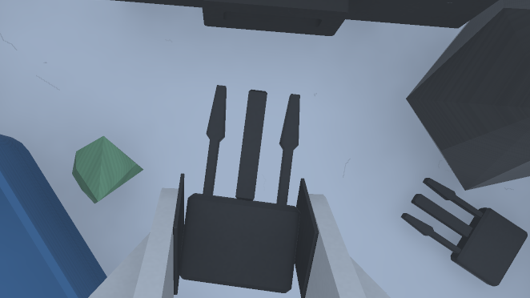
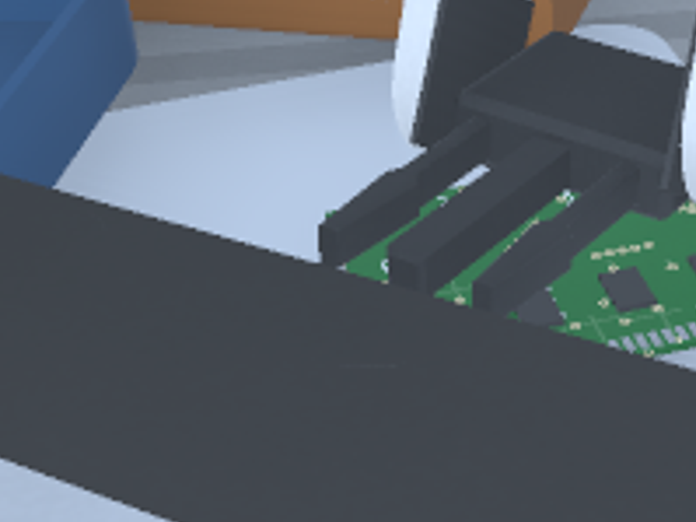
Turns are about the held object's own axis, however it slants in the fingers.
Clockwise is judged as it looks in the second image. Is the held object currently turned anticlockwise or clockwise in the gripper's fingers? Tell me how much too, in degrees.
5 deg clockwise
